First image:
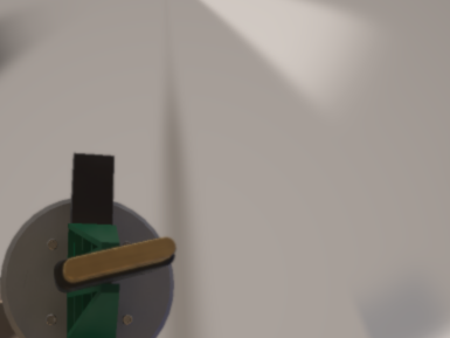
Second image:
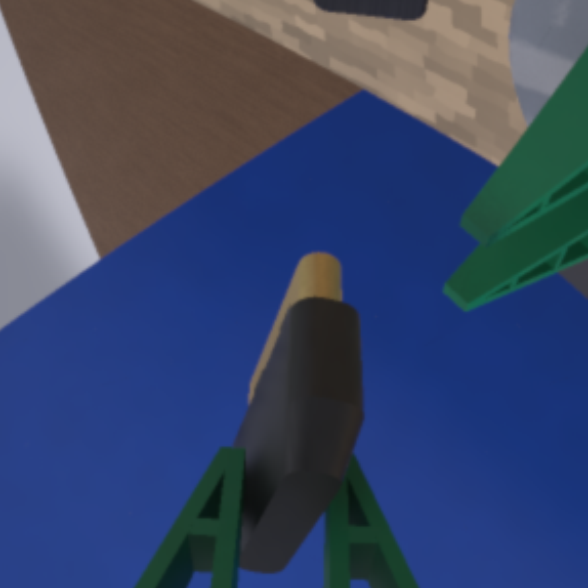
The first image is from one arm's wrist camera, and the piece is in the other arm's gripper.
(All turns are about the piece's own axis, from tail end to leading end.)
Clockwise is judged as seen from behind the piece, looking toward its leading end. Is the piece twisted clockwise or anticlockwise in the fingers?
Clockwise
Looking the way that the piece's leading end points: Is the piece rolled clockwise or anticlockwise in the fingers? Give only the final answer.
Clockwise
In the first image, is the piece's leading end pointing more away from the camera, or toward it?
Toward
